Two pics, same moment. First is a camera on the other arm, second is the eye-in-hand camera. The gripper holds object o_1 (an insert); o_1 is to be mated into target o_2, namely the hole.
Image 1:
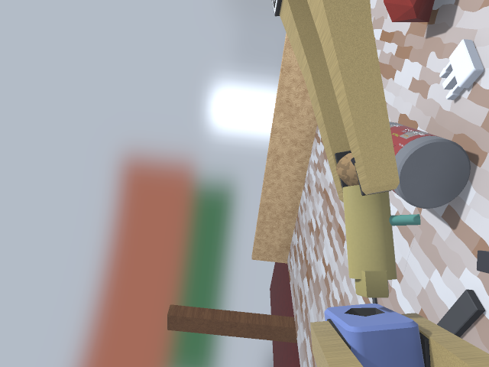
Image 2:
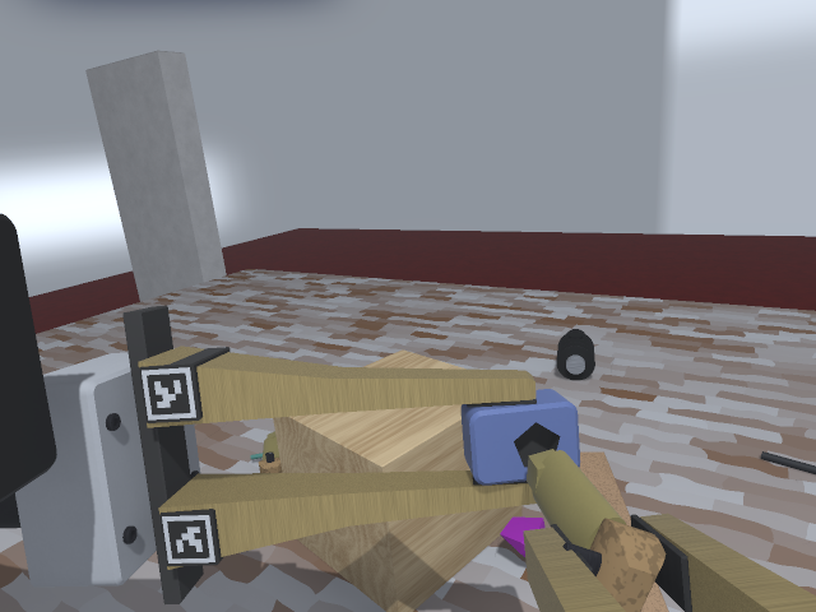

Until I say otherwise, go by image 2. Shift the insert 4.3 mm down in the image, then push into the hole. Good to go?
No. That move goes the wrong way. Tilt the insert's back end 3° up in the image, pivoting on its tip. Roll it 26° counterclockwise, as seen from its back end. Shift the insert 4.3 mm up in the image. Then slide it straight in.
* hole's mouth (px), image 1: [364, 311]
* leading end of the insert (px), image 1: [373, 295]
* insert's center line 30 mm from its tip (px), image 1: [366, 211]
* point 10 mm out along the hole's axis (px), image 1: [360, 282]
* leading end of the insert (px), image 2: [544, 467]
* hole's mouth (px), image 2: [537, 446]
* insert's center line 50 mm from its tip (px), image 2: [627, 585]
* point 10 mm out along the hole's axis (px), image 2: [548, 459]
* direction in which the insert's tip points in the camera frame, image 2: [-0.07, -0.16, 0.98]
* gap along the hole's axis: 5.1 mm
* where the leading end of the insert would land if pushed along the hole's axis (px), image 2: [538, 460]
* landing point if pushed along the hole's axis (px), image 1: [375, 310]
